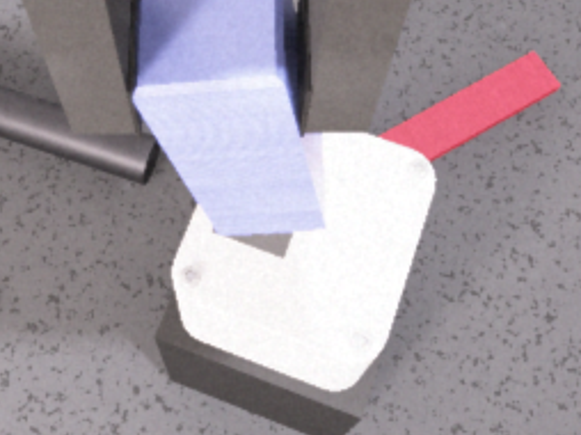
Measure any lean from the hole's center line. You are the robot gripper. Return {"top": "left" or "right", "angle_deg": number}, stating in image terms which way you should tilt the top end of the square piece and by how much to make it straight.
{"top": "right", "angle_deg": 10}
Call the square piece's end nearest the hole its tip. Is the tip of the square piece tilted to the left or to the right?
The tip is tilted to the right.
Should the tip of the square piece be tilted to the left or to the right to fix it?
The tip should be tilted to the left.
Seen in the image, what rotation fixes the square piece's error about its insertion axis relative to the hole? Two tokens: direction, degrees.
clockwise 21
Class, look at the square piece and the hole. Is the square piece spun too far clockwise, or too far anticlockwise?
anticlockwise
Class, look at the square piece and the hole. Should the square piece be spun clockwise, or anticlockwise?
clockwise
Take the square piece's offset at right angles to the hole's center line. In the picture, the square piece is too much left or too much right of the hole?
Too much right
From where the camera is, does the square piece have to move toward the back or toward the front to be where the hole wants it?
back
